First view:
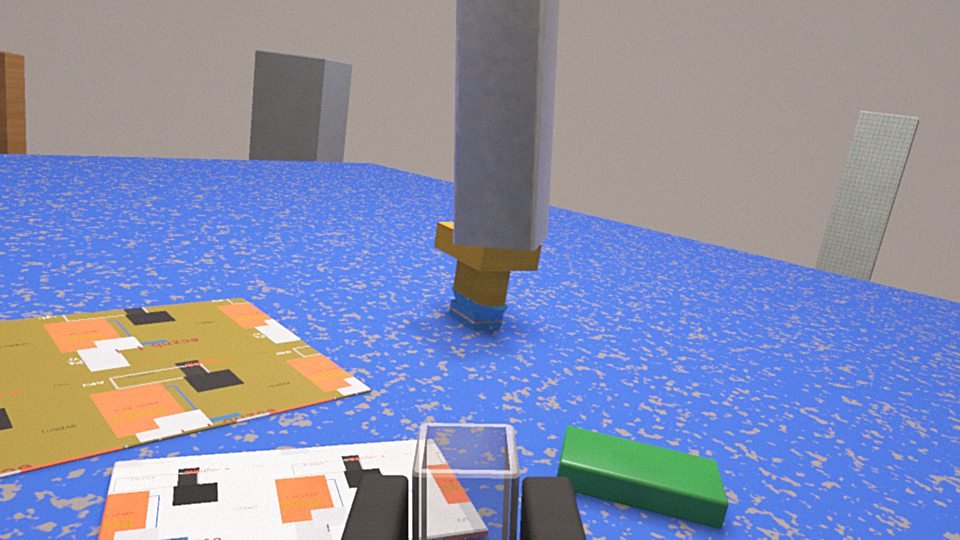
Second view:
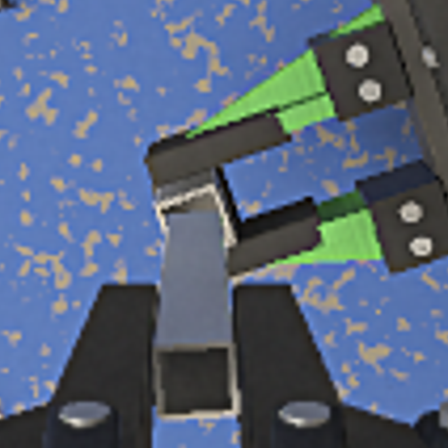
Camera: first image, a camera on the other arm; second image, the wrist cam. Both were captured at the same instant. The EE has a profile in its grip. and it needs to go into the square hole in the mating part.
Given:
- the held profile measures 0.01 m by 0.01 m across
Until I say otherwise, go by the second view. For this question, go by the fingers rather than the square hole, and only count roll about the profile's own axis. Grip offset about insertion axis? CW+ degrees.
-4°
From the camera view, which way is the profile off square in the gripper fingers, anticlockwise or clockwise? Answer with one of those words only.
anticlockwise
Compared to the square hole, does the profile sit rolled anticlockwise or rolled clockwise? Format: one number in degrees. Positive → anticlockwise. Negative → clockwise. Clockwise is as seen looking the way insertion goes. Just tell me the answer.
-16
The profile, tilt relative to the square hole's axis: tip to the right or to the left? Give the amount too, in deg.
0°
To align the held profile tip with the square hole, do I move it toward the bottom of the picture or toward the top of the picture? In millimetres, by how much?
down, 4.2 mm
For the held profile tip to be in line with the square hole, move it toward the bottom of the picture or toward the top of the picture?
down
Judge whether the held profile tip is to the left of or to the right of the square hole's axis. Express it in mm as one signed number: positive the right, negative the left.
0.0
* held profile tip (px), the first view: (502, 239)
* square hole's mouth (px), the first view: (466, 446)
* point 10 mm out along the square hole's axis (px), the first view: (467, 379)
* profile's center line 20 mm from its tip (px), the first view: (507, 71)
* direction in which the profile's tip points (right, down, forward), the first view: [-0.02, 0.97, 0.25]
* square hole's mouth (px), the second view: (195, 224)
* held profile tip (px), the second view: (195, 238)
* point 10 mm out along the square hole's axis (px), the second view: (195, 235)
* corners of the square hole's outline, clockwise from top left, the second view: (160, 208), (212, 190), (230, 240), (179, 258)
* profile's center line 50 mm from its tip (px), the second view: (195, 321)
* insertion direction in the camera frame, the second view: [0.00, -0.20, 0.98]
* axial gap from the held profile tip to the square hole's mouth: 29.6 mm
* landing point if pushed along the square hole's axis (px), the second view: (195, 205)
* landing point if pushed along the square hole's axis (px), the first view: (495, 452)
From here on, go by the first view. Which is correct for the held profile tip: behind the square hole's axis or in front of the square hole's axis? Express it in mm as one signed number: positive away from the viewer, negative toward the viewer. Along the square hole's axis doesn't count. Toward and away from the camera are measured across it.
-1.4
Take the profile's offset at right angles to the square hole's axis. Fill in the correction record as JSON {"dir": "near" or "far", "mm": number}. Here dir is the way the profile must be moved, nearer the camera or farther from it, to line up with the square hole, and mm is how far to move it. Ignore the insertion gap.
{"dir": "far", "mm": 1.4}
